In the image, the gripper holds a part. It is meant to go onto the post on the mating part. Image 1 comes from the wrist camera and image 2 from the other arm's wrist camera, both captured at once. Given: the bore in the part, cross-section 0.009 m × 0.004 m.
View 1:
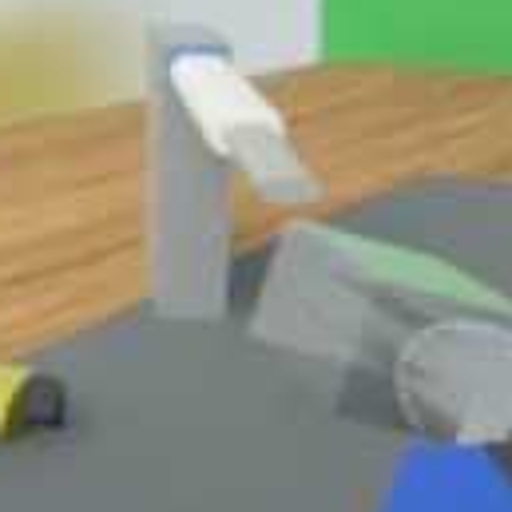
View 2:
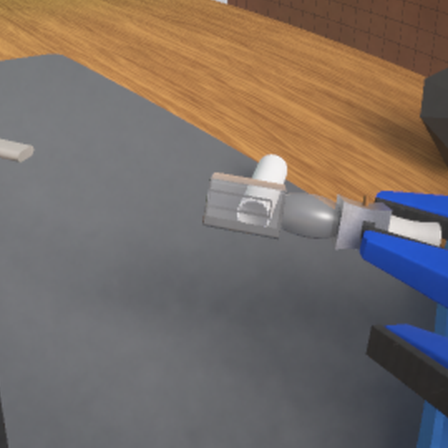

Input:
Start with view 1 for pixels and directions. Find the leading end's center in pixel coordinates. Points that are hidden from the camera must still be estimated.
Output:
(345, 297)
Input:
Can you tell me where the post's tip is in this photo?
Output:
(290, 189)
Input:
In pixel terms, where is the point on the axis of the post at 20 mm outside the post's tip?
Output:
(317, 224)
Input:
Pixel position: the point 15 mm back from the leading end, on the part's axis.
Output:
(422, 353)
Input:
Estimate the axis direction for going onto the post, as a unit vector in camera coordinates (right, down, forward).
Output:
[0.00, -0.19, 0.98]
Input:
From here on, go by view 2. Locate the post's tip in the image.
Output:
(26, 153)
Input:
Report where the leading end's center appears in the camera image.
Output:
(208, 197)
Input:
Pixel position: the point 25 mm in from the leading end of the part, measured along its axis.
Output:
(304, 214)
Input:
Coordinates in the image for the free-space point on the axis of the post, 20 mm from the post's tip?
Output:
(85, 167)
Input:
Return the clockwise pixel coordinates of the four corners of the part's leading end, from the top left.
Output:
(213, 171), (206, 215), (201, 226), (209, 178)
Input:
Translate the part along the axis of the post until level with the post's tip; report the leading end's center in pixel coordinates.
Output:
(17, 152)
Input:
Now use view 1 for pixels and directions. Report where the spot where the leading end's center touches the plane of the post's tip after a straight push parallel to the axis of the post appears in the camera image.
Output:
(259, 174)
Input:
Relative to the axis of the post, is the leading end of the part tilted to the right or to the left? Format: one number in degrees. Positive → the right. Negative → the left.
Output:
-13.6
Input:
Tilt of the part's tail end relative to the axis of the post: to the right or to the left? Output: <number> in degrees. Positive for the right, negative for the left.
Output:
13.6
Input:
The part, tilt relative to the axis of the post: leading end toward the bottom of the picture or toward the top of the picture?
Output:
up
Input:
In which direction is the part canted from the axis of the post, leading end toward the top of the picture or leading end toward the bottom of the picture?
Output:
up
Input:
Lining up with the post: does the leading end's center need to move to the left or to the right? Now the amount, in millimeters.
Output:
4.2 mm right
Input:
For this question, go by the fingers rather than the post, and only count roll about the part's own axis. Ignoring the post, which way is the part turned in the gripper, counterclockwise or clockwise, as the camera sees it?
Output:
It's turned clockwise in the gripper.
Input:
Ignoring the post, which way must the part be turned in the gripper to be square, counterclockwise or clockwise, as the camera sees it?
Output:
It must be turned counterclockwise in the gripper.
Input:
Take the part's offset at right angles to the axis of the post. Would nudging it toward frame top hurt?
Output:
Yes
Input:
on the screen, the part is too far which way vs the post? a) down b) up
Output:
b
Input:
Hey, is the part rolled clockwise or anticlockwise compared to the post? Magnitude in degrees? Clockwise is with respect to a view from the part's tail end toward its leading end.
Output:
18.2 degrees clockwise
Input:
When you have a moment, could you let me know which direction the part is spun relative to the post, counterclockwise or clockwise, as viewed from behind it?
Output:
Clockwise
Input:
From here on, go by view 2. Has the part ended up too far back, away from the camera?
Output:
No
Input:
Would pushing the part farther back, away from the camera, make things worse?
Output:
No
